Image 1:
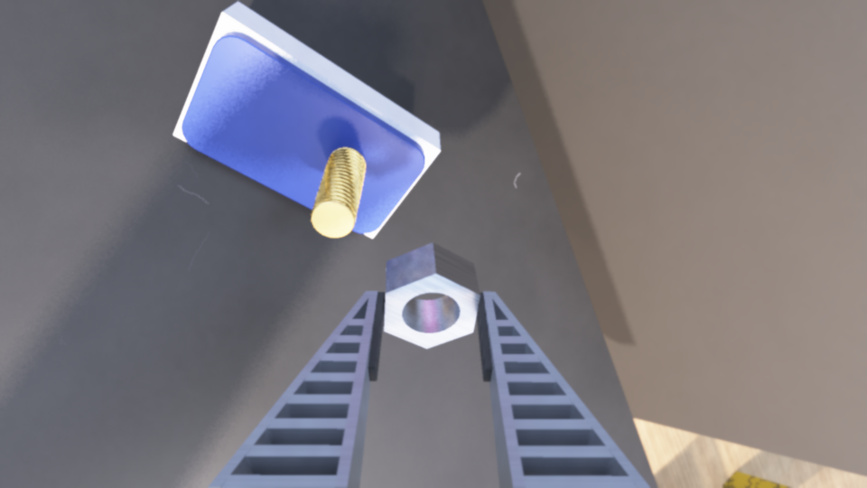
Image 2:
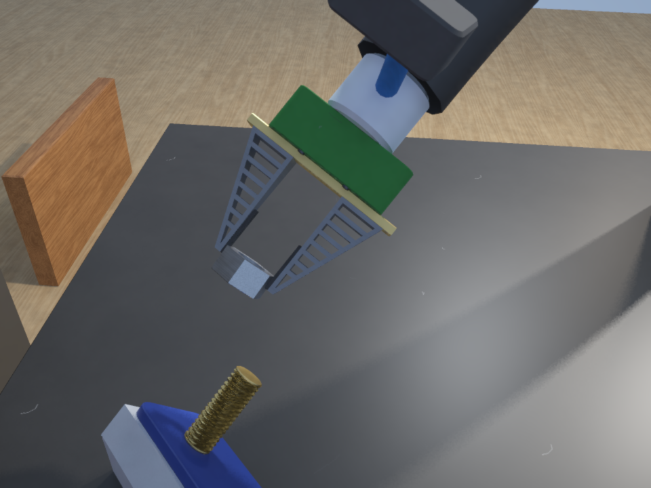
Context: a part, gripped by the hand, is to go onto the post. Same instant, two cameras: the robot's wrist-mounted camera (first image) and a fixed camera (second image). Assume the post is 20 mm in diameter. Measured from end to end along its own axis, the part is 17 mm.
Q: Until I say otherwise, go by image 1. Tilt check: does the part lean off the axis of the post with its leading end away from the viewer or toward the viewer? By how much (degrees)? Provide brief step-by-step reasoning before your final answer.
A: If it were straight, the part would be seen about 42° from end-on
It's seen about 42° from end-on
Its tail end leans 42 - 42 = 0°
Final answer: 0 degrees
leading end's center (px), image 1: (428,280)
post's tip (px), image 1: (332,220)
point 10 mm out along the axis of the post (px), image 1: (329,234)
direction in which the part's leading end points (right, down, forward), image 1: [-0.06, -0.61, 0.79]
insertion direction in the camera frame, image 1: [-0.02, -0.61, 0.79]
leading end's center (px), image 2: (235,283)
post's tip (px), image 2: (249,375)
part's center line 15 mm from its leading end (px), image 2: (249,263)
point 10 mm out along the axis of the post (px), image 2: (259,362)
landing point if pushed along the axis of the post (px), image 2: (197,333)
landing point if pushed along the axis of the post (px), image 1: (427,222)
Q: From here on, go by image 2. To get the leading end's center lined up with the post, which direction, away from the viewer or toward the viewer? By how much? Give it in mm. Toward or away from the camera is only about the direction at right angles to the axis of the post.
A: toward, 4.0 mm
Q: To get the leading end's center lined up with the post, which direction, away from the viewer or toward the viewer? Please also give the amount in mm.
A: toward, 4.0 mm
